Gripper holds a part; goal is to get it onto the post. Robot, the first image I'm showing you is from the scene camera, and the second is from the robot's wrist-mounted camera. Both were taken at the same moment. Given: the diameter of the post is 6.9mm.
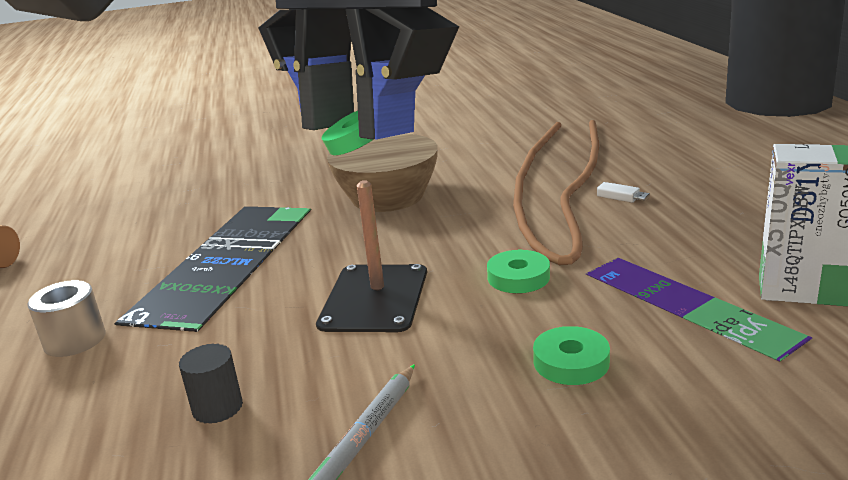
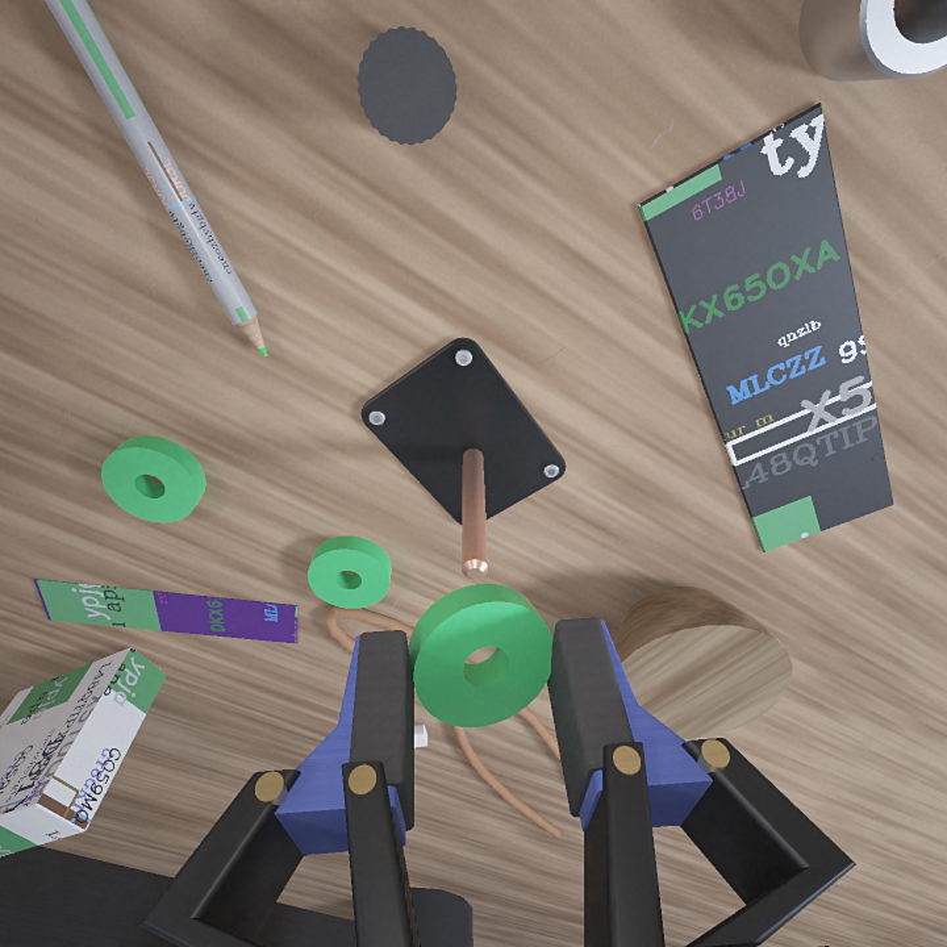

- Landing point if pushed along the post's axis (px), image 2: [475, 577]
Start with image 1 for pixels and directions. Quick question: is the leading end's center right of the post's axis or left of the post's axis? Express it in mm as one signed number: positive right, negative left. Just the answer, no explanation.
1
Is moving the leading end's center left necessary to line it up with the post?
Yes
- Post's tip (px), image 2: [475, 573]
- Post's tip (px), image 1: [363, 182]
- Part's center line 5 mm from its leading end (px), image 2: [482, 658]
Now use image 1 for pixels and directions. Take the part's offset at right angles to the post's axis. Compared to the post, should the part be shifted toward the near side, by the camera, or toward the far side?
Toward the near side, 1 mm.
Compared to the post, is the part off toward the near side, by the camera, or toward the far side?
Toward the far side, 1 mm.
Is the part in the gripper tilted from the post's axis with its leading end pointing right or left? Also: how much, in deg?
Right, 20.7 degrees
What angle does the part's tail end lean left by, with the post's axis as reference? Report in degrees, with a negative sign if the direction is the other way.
20.7
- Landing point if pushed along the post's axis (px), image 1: [365, 181]
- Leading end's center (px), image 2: [476, 644]
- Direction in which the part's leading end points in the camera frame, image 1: [0.44, 0.80, 0.40]
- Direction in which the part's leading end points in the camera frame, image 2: [-0.25, -0.31, 0.92]
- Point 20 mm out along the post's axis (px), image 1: [358, 141]
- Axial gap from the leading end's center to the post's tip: 22 mm
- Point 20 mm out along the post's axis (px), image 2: [476, 635]
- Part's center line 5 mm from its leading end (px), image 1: [354, 128]
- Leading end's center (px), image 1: [359, 137]
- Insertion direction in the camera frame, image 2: [0.00, -0.55, 0.83]
